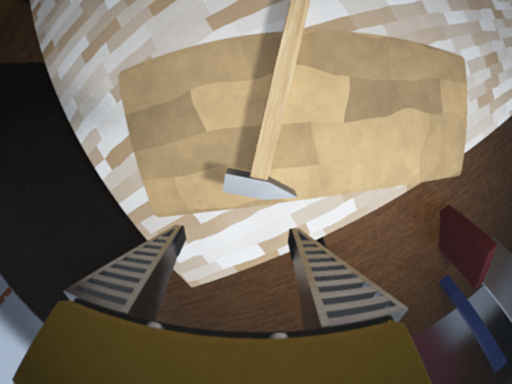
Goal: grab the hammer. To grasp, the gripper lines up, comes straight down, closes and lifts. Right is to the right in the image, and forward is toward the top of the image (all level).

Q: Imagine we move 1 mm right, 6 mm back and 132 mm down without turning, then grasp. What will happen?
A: It's held firmly, and lifts cleanly.
